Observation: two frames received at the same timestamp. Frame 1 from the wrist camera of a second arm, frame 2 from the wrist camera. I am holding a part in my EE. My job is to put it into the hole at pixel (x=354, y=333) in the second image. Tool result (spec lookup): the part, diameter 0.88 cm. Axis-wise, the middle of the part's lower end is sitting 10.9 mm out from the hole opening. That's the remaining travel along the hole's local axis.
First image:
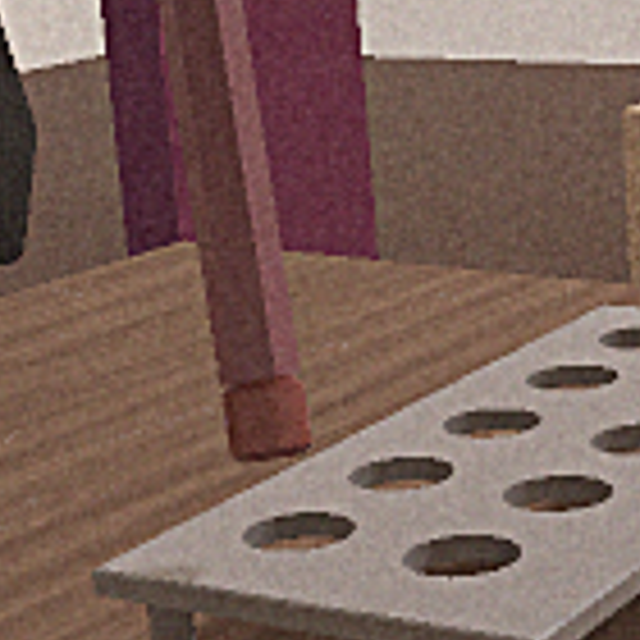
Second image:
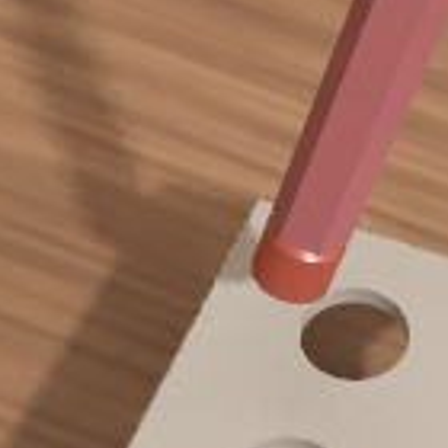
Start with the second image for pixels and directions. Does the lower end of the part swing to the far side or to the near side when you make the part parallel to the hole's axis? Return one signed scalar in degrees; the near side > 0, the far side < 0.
-9

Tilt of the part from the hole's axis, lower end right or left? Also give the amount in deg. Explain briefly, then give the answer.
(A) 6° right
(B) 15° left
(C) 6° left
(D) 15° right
Lower end at (288, 279)
30 mm back along its center line: (374, 71)
If it were straight, that would be at (291, 93)
The difference has a component of 81.9 px right
At about 10.73 px/mm, that's 81.9 / 10.73 = 7.6 mm
Its tail end leans asin(7.6 / 30) = 15° that way, so its lower end points left
Answer: B
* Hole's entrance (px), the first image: (298, 531)
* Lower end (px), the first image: (273, 459)
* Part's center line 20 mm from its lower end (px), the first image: (243, 272)
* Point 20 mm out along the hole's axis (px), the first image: (282, 356)
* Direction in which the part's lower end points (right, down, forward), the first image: [0.16, 0.99, -0.03]
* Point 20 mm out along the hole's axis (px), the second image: (362, 228)
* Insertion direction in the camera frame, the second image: [-0.16, 0.62, 0.77]
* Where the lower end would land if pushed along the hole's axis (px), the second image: (287, 334)
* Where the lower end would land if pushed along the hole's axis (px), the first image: (282, 556)
